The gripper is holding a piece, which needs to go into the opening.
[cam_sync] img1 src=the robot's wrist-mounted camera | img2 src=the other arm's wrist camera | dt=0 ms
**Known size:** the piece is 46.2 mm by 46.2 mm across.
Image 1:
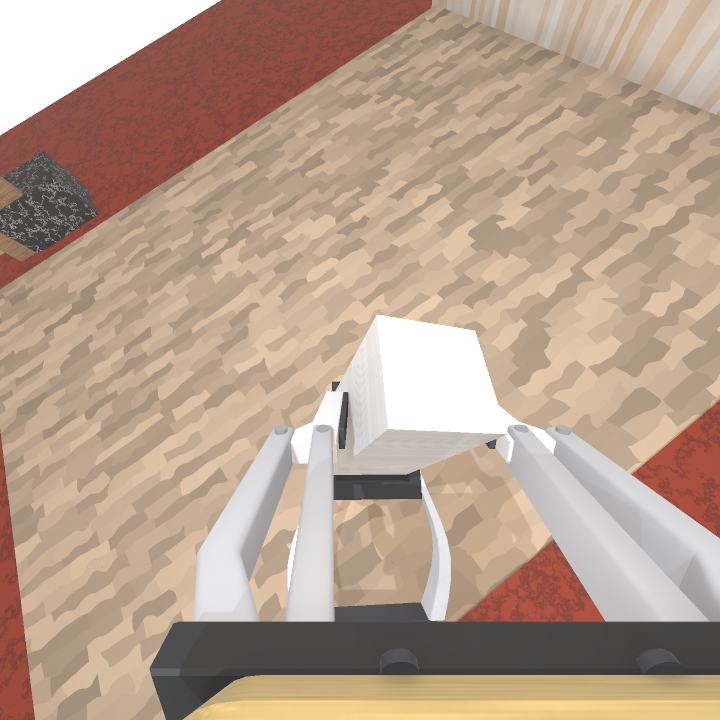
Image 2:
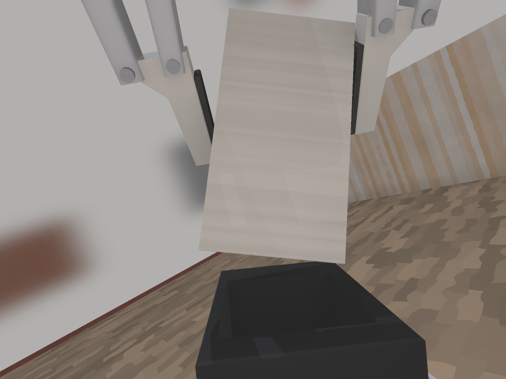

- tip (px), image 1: (367, 435)
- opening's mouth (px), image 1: (372, 443)
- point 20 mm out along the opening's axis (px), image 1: (377, 440)
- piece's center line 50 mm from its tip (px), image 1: (400, 406)
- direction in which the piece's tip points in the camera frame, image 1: [-0.29, 0.50, 0.82]
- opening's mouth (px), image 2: (285, 297)
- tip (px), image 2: (265, 252)
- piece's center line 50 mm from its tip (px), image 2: (276, 132)
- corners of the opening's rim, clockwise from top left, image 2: (227, 282), (328, 271), (378, 322), (216, 339)
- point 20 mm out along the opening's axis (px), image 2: (281, 246)
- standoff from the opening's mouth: 17 mm
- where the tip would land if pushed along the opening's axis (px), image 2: (270, 295)
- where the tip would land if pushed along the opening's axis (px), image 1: (364, 438)
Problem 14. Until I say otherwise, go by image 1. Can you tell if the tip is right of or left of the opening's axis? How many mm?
left, 6 mm
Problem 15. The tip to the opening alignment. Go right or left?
right
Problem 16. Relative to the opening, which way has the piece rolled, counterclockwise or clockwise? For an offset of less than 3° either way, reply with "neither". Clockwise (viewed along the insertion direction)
neither
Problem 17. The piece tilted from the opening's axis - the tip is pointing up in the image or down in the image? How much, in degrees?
down, 10°
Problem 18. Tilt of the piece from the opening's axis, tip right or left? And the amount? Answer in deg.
left, 11°
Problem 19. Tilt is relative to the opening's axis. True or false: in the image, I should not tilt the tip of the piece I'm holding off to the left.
True
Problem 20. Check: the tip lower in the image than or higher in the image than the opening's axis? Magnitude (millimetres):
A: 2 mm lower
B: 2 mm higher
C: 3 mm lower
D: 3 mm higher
D
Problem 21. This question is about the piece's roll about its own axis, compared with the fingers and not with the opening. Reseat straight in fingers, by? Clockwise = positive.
+3°
